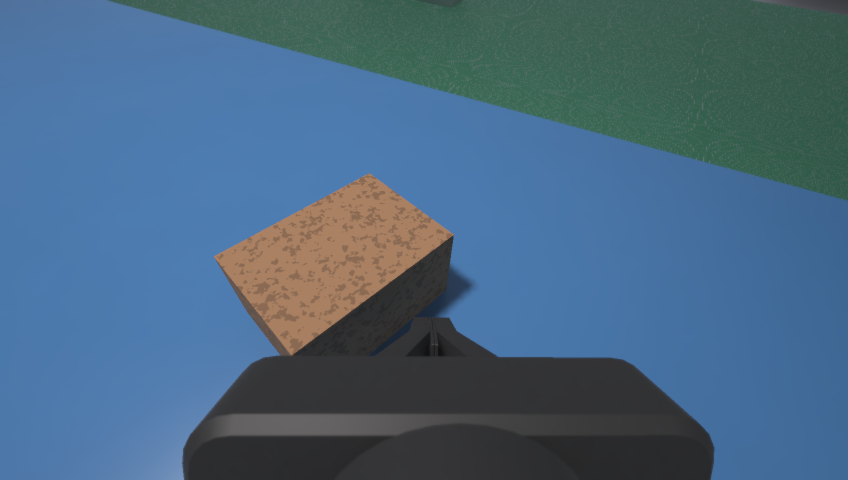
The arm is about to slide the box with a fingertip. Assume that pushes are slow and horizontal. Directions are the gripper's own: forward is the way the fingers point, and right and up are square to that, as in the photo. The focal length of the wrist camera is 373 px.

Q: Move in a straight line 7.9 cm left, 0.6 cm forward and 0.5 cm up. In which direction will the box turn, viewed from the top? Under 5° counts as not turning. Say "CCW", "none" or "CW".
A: CW

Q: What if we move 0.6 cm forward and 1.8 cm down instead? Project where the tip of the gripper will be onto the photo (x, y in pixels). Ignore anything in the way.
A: [429, 363]
